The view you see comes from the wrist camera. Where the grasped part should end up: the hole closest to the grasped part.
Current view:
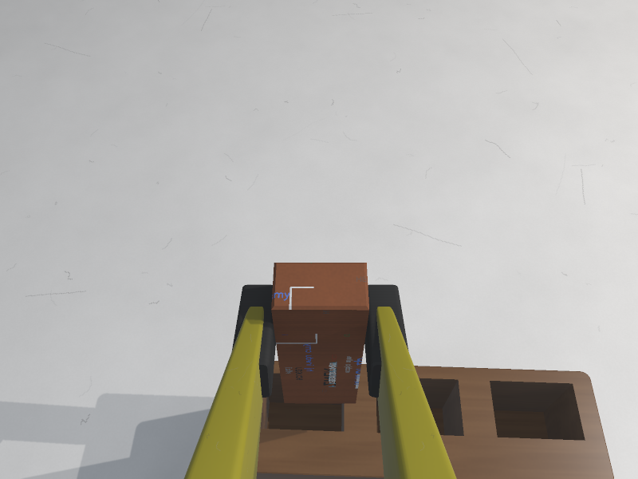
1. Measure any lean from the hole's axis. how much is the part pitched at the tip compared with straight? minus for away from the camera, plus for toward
+2°
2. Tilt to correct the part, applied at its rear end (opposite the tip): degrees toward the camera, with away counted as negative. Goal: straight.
2°
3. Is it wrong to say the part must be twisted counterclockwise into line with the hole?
Yes
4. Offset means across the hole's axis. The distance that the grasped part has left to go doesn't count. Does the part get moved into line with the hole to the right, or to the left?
left
